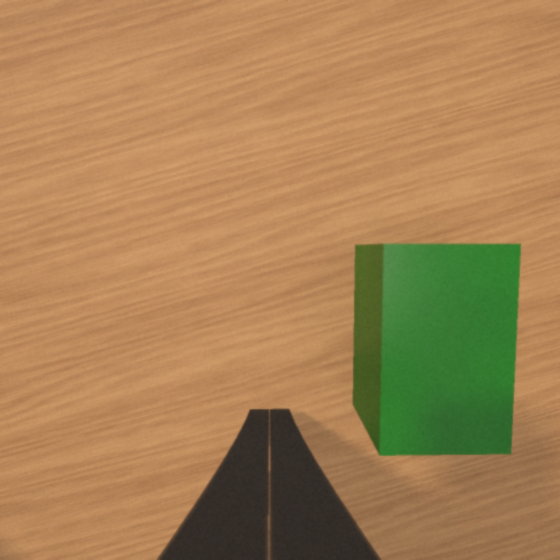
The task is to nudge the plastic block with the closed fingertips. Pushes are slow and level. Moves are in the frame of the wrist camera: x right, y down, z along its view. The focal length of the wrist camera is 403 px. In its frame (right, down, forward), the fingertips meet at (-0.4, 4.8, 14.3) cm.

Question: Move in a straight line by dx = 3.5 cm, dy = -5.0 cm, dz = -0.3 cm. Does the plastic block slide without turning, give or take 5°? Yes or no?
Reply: No
